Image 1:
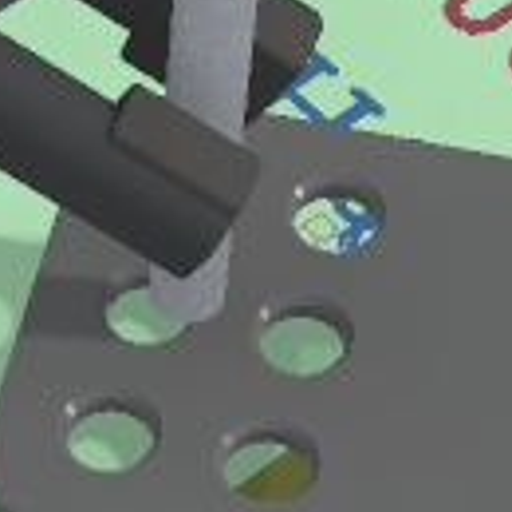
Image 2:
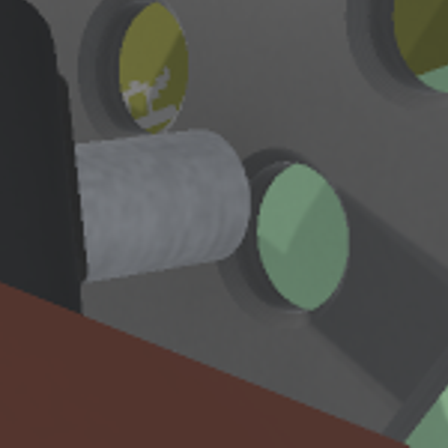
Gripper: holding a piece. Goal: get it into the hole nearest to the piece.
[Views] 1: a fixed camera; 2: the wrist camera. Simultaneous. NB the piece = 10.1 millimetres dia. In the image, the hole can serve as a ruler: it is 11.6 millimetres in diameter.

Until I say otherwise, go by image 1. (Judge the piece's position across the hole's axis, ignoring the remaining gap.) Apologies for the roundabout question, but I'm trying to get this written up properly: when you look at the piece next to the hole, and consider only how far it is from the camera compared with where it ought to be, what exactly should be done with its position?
Move it farther from the camera
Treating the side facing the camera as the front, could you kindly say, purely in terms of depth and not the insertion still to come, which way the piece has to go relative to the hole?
Toward the back
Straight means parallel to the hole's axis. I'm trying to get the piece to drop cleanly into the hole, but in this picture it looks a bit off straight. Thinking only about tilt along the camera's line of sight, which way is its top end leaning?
Away from the camera
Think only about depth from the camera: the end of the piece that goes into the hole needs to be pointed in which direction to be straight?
Away from the camera
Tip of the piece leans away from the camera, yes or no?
No
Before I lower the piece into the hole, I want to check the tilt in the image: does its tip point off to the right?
No
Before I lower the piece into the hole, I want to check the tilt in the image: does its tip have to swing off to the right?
Yes
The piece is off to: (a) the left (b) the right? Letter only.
b
